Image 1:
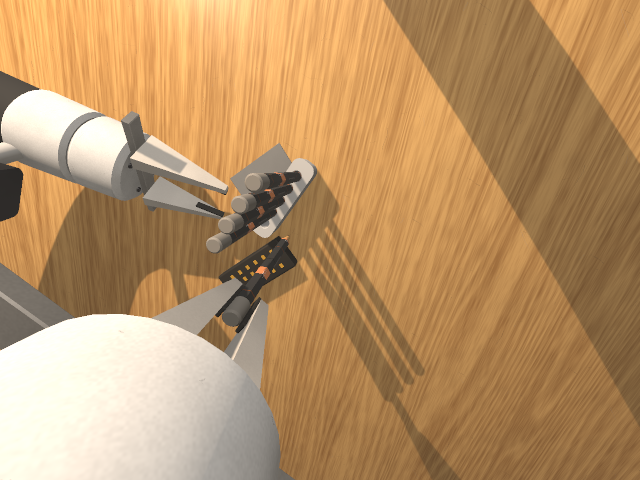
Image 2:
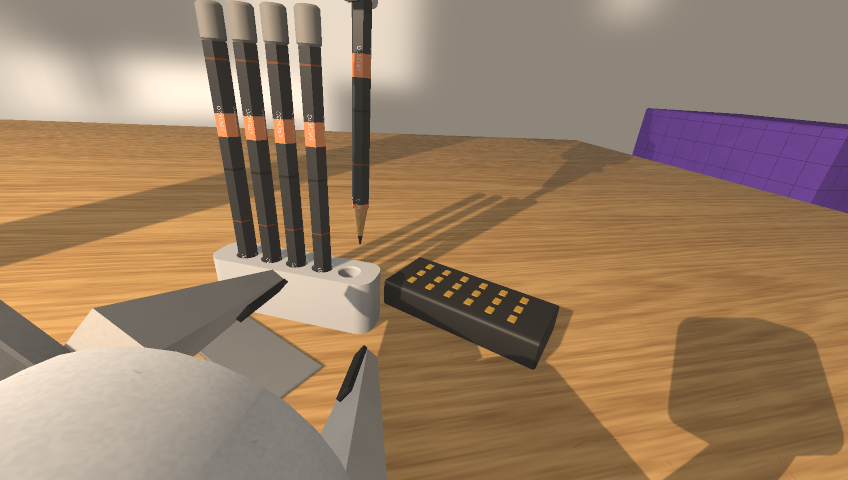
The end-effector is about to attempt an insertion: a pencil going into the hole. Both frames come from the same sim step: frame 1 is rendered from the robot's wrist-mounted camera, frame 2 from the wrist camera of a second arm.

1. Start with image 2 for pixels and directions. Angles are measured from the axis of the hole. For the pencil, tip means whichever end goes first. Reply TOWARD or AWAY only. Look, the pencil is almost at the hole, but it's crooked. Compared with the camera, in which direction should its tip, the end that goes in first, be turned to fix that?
AWAY

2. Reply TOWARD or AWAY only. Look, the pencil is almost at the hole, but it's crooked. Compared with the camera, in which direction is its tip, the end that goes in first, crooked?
TOWARD

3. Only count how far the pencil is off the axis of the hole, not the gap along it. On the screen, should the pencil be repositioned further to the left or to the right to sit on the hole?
It should be repositioned further to the left.

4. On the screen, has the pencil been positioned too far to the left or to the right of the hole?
It has been positioned too far to the right.

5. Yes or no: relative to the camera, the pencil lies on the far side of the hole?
Yes

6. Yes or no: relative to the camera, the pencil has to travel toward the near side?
Yes
